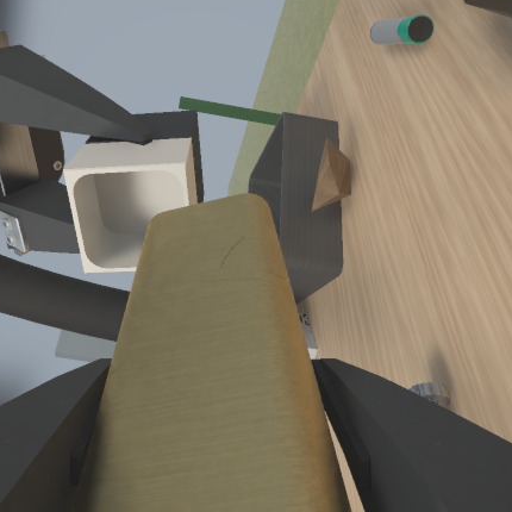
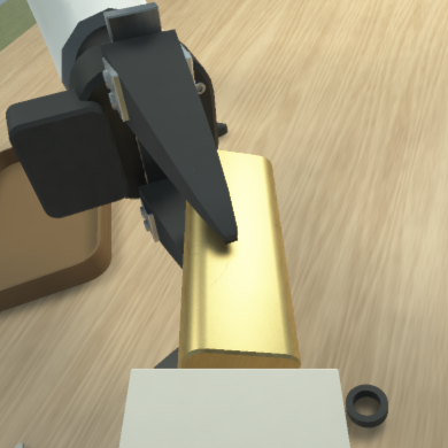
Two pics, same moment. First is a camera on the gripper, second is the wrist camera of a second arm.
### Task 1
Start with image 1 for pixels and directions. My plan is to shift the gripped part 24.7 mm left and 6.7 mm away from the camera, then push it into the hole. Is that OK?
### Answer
No. Tilt the gripped part's tail end 2.3° away from the camera, pivoting on its tip. Roll it 10.4° clockwise, as seen from its tail end. Then make that move, and guide it straight in.
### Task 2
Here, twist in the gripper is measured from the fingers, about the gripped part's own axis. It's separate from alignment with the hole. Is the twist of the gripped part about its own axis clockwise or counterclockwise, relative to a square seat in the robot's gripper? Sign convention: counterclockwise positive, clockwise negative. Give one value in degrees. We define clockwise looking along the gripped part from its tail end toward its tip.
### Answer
13.4
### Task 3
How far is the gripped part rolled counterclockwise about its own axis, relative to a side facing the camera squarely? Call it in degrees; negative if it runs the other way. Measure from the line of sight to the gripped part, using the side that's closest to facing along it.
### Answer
12.9
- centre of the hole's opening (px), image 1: [132, 221]
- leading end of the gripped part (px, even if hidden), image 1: [217, 255]
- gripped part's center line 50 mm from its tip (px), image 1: [222, 427]
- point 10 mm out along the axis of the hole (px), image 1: [125, 239]
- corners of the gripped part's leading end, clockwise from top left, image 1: [145, 217], [262, 190], [286, 290], [177, 312]
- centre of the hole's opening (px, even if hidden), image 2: [234, 410]
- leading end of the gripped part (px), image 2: [235, 384]
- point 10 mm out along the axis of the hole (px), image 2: [234, 366]
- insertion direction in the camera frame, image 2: [0.00, 0.80, -0.60]
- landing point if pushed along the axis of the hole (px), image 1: [218, 218]
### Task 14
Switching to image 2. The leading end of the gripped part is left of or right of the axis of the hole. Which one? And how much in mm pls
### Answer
right, 0.3 mm
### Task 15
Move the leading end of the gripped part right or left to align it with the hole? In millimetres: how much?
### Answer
left, 0.3 mm
